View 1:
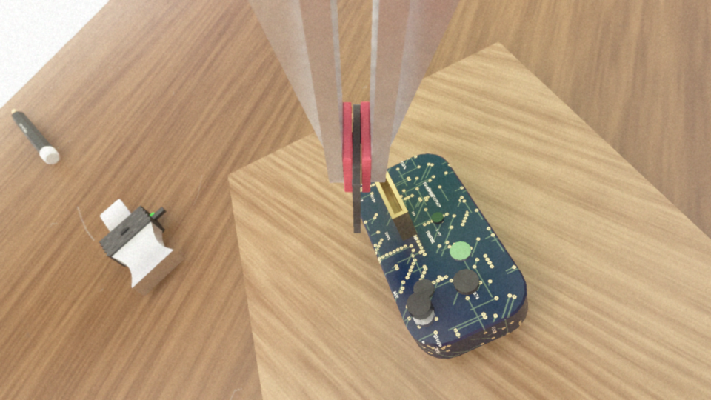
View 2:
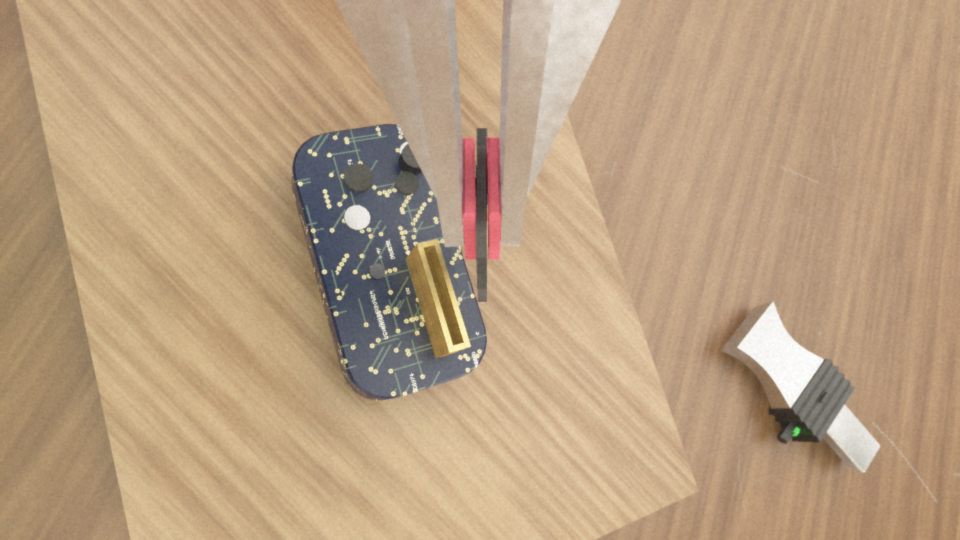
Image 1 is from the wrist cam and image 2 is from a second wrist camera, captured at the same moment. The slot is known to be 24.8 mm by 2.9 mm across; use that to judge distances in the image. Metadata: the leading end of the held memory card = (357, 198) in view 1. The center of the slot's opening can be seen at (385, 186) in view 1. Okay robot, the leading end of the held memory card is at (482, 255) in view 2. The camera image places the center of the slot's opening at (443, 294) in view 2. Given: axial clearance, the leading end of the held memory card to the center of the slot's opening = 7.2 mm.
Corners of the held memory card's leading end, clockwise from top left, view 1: (354, 165), (360, 165), (360, 233), (353, 233)
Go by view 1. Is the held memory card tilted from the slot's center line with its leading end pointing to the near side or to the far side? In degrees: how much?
Far side, 17°
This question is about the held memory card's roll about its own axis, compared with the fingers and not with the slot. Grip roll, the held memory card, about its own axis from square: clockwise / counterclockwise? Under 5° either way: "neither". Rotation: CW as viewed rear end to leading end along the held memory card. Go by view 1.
neither
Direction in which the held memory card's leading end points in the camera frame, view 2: [0.01, 0.43, 0.90]
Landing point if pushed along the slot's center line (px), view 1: (364, 210)
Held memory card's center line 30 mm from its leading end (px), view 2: (481, 184)
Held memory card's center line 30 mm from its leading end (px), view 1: (356, 146)
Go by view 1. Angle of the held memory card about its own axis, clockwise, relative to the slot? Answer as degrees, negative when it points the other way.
+20
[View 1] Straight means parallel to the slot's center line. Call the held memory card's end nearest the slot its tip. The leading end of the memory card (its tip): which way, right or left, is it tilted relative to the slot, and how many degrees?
Left, 13°
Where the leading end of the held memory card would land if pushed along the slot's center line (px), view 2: (473, 262)
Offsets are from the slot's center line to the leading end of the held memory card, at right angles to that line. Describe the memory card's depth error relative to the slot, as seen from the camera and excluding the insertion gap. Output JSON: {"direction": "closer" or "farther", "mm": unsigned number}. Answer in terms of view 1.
{"direction": "closer", "mm": 5}
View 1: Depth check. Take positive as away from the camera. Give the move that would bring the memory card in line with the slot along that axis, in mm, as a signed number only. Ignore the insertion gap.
+5
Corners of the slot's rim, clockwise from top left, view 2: (423, 247), (434, 245), (464, 342), (453, 346)
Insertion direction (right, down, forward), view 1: [0.32, 0.57, 0.75]
